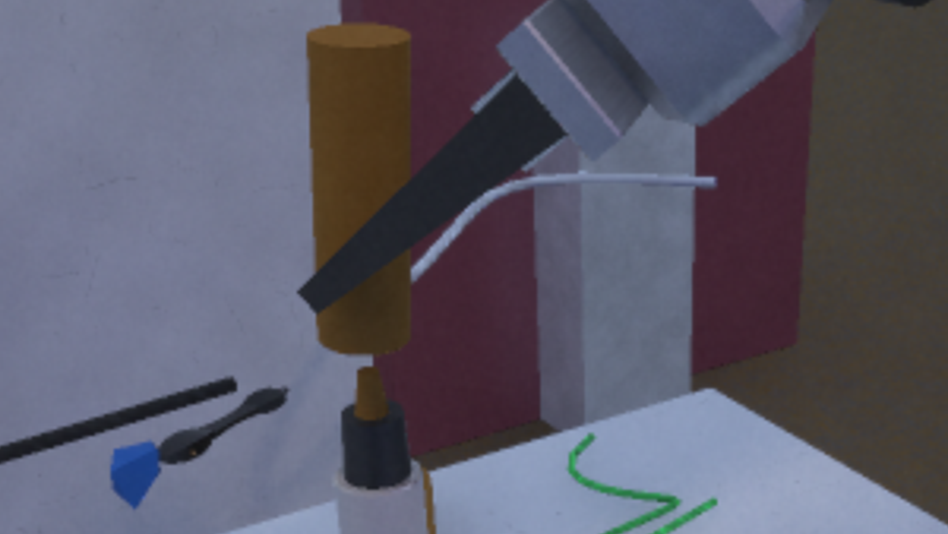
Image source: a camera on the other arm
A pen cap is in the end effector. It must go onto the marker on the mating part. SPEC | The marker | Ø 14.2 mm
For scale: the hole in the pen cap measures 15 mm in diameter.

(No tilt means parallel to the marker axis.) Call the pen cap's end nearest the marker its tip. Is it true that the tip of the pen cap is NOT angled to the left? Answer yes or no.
no
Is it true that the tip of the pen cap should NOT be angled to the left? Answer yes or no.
yes
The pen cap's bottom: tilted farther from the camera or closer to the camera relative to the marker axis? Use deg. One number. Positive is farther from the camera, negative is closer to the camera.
0.9
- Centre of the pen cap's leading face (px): (364, 337)
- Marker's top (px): (368, 370)
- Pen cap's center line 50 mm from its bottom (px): (359, 77)
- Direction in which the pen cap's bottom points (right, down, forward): [-0.02, 0.86, 0.51]
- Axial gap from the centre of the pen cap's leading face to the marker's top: 8.2 mm
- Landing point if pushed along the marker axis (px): (367, 375)
